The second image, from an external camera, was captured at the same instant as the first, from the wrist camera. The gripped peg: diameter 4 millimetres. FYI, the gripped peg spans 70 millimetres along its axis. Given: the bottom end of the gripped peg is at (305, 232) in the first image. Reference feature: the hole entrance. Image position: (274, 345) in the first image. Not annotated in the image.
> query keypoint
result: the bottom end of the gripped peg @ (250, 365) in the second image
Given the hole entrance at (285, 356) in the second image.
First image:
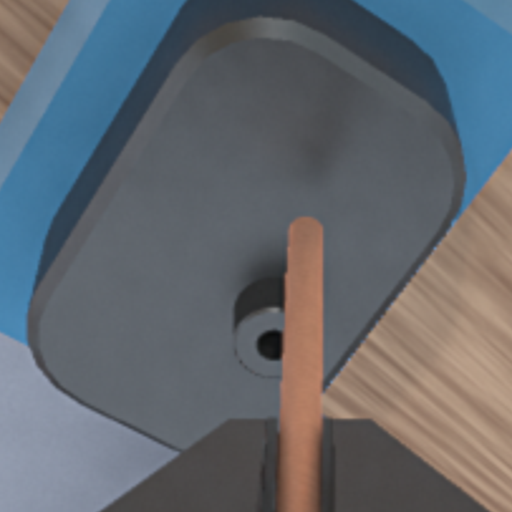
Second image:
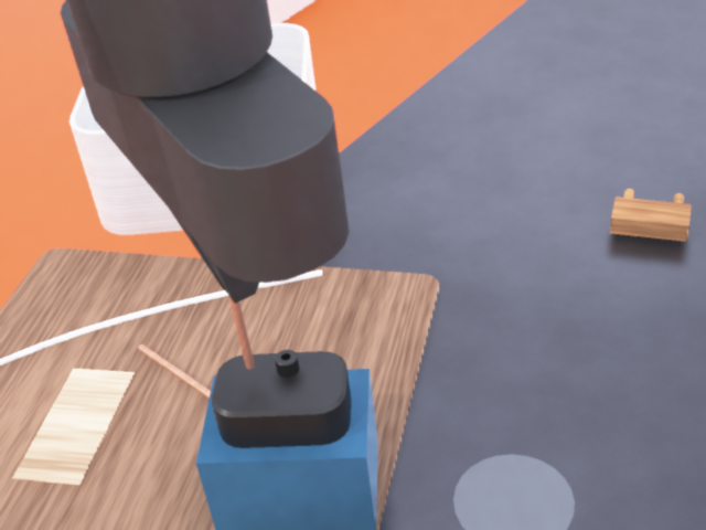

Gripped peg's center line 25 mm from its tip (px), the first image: (303, 338)
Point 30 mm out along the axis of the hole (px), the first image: (276, 490)
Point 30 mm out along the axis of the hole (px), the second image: (276, 306)
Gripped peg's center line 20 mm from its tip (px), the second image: (242, 333)
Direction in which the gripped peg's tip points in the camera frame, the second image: [0.10, 0.75, 0.65]
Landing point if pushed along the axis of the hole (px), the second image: (250, 366)
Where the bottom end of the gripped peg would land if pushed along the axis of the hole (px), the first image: (305, 230)
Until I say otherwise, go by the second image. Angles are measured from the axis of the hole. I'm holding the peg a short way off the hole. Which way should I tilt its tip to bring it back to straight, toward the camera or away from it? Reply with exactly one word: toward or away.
toward
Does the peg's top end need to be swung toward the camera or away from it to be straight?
The top end needs to be swung away from the camera.
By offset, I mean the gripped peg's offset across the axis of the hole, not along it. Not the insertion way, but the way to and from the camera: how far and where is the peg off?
1.4 mm too close to the camera
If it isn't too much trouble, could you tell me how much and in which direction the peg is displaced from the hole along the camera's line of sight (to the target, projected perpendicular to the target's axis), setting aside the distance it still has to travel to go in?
1.4 mm toward the camera
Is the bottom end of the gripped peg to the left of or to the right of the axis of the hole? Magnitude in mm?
16.1 mm left
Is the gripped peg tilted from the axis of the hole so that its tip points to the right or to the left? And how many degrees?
0.7 degrees right
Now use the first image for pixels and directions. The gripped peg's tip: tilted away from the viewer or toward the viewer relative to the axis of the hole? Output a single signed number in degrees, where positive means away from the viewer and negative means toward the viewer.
1.5
